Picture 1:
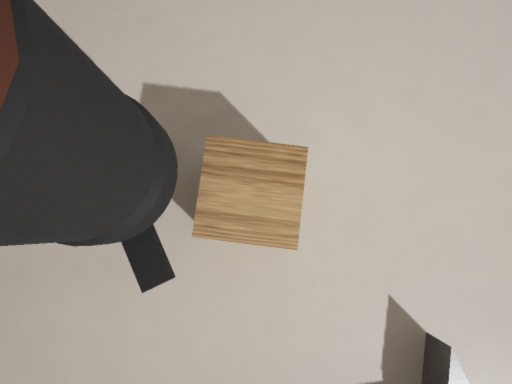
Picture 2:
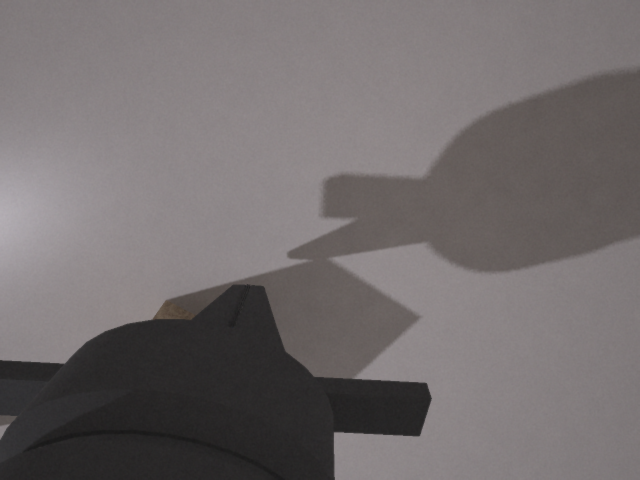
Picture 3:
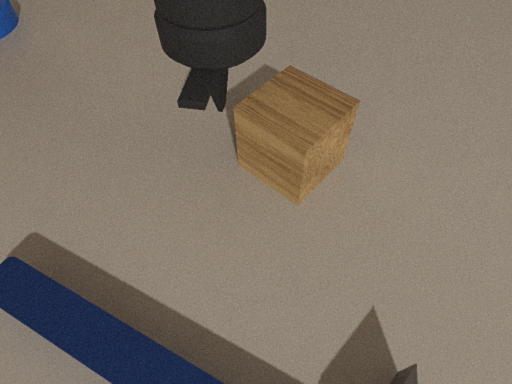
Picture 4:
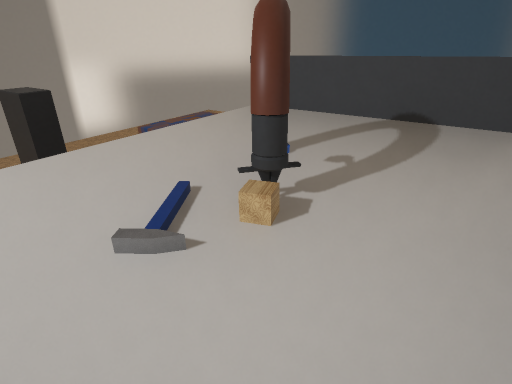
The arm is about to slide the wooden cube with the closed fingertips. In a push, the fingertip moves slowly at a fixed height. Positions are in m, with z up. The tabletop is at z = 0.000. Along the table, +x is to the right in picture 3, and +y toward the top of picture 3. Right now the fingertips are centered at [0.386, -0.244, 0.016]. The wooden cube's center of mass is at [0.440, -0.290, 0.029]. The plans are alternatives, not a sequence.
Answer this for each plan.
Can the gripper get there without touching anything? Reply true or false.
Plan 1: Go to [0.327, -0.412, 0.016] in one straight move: false
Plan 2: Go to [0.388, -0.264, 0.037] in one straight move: true
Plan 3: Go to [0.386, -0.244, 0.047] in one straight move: true
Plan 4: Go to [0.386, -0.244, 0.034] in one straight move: true
